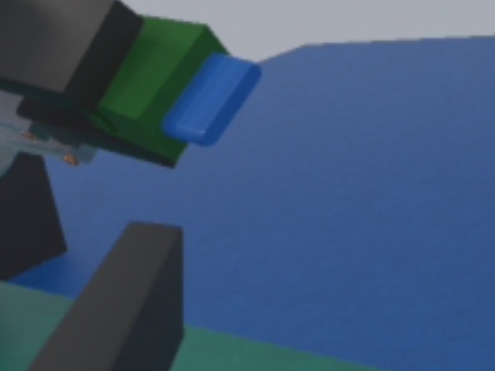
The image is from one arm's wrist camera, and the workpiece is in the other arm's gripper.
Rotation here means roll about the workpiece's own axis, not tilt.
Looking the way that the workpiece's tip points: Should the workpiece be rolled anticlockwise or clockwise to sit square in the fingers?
clockwise
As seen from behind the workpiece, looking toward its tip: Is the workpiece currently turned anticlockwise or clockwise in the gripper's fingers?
anticlockwise
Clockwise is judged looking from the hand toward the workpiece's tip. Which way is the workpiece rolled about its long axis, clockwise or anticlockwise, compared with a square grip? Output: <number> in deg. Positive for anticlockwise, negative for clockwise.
9
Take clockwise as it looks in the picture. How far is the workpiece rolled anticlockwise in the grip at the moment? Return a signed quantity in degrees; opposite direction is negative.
-9
